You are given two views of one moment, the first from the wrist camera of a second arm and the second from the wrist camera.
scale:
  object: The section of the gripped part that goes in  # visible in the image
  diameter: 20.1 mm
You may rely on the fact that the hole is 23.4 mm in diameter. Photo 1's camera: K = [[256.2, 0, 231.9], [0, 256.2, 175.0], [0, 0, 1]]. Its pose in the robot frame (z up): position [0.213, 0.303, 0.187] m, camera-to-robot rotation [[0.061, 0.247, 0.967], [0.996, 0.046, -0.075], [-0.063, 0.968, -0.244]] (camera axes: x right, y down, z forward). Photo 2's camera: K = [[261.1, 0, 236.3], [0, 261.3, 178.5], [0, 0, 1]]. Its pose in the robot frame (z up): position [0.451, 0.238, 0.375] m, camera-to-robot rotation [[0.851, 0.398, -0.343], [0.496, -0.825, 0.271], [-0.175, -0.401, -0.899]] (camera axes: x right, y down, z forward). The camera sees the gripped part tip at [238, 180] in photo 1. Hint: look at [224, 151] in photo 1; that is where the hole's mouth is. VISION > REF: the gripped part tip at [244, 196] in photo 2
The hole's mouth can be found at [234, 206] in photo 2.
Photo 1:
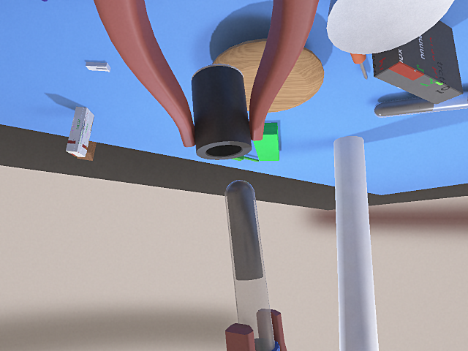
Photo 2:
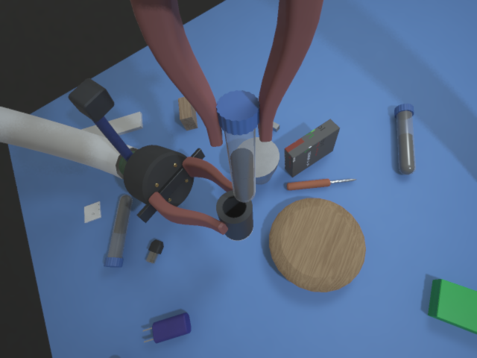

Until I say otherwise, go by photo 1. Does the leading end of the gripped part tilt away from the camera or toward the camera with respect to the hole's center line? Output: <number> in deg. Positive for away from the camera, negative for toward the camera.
0
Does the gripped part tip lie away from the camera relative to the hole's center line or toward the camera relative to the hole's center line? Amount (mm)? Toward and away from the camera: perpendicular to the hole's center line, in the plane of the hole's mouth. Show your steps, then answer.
Photo 1: leading end at [238, 180], hole at [224, 151]
Photo 2: leading end at [244, 196], hole at [234, 206]
Let g be the gap along the axis, d the offset away from photo 1's camera, and s the offset to the right in photo 1
s ≈ 7.2 mm
In photo 1 it looks 20.2 mm out along the axis: 0.95 g + 0.32 d - 0.01 s = 20.2
In photo 2 it looks 7.2 mm out along the axis: 0.43 g - 0.62 d + 0.66 s = 7.2
Solving: g = 18.4 mm, d = 8.8 mm
Answer: Away, 8.8 mm
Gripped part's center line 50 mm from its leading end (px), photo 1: [247, 258]
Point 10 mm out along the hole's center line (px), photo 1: [225, 166]
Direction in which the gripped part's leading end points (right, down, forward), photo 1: [-0.11, -0.97, 0.22]
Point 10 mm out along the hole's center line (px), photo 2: [233, 201]
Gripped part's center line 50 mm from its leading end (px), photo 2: [242, 166]
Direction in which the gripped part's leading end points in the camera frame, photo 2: [0.06, 0.52, 0.85]
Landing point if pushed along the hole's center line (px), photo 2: [245, 204]
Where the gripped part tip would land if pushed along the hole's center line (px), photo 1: [235, 154]
